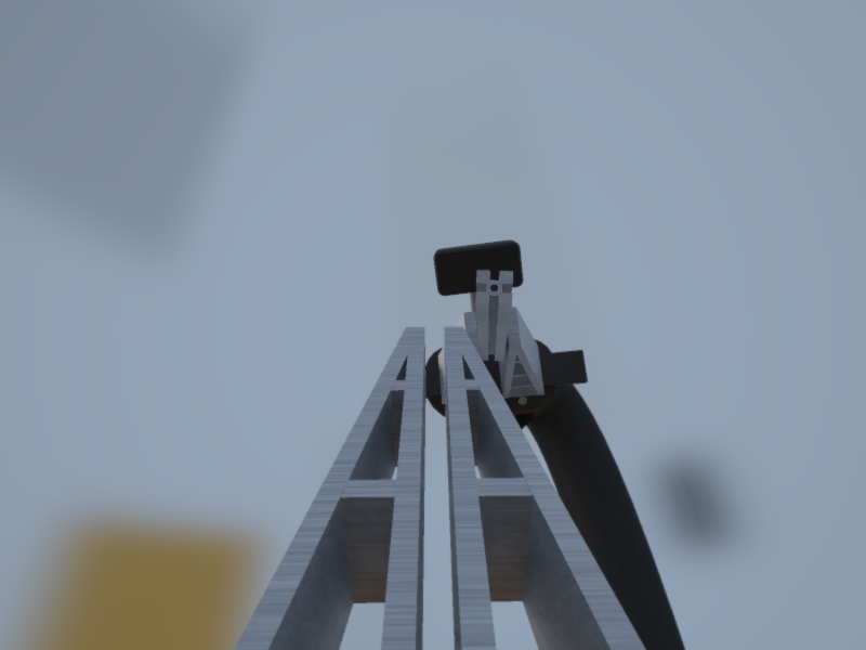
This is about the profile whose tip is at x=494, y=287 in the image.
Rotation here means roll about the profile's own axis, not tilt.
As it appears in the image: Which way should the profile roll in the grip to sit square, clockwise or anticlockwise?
anticlockwise
